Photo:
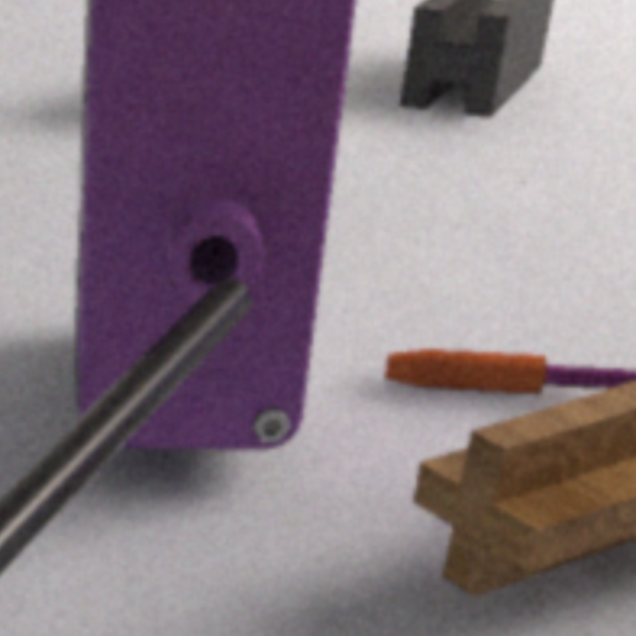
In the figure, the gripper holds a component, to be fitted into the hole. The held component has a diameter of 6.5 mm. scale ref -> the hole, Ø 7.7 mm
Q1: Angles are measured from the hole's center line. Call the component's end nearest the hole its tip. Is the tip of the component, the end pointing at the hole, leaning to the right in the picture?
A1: Yes
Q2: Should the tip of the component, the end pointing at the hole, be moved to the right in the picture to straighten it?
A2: No
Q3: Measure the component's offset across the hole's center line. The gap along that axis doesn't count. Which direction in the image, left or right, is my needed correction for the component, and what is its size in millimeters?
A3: Left, 1 mm
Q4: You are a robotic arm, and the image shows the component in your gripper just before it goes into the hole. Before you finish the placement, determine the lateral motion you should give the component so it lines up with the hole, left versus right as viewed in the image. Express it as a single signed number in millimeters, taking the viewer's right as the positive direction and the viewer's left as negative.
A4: -1 mm
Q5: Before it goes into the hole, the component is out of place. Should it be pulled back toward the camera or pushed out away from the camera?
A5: Pulled back
